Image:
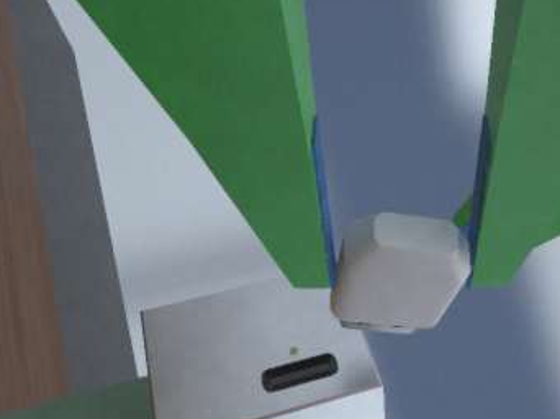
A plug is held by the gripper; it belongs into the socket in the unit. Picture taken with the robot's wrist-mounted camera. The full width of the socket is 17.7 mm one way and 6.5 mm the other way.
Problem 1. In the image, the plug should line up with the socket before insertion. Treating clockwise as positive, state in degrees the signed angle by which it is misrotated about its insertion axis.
+17°

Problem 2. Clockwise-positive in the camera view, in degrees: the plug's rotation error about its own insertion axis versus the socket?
17°

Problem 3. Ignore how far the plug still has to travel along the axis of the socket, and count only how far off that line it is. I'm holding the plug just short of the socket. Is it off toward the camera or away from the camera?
It's off away from the camera.

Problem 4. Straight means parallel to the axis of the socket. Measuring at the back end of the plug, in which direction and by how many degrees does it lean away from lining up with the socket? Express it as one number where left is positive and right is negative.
-10°

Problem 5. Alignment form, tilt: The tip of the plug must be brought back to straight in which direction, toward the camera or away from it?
The tip must be brought back 13° toward the camera.

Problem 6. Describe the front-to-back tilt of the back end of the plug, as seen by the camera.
Leaning toward the camera

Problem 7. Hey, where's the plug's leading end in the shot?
(377, 319)

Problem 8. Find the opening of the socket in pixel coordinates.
(299, 372)

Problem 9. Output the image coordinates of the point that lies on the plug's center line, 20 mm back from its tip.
(396, 278)

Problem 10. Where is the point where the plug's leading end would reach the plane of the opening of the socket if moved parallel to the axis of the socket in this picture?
(379, 347)

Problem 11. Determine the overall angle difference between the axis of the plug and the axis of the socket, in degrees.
17
